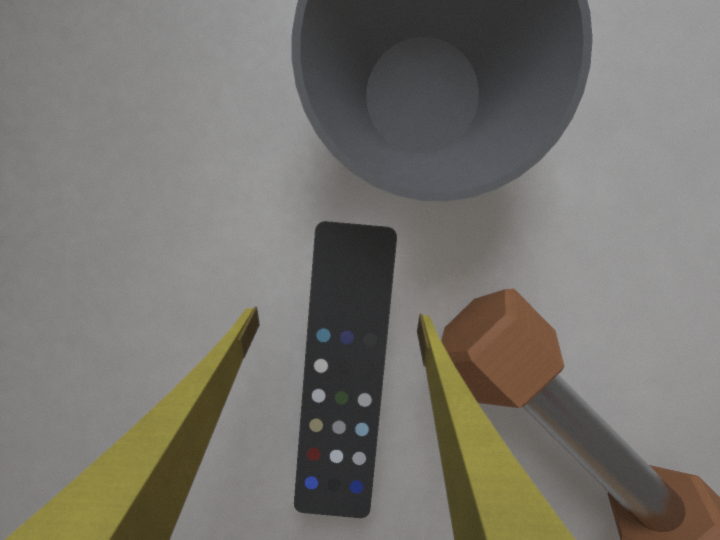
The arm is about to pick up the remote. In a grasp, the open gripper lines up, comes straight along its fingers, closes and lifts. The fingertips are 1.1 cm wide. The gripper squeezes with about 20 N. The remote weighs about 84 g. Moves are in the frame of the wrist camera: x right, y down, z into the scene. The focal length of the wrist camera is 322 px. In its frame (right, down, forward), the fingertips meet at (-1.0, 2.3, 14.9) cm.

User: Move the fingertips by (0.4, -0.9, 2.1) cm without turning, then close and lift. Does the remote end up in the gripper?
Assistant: Yes.

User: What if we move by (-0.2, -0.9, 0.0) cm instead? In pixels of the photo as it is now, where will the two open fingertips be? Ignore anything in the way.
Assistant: (253, 296) and (413, 302)

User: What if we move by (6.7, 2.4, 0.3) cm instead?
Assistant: (402, 364) and (558, 371)

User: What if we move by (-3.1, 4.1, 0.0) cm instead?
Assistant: (192, 404) and (351, 411)

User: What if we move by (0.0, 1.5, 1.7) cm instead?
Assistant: (268, 340) and (412, 346)

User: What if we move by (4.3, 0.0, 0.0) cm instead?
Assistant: (351, 315) and (510, 322)
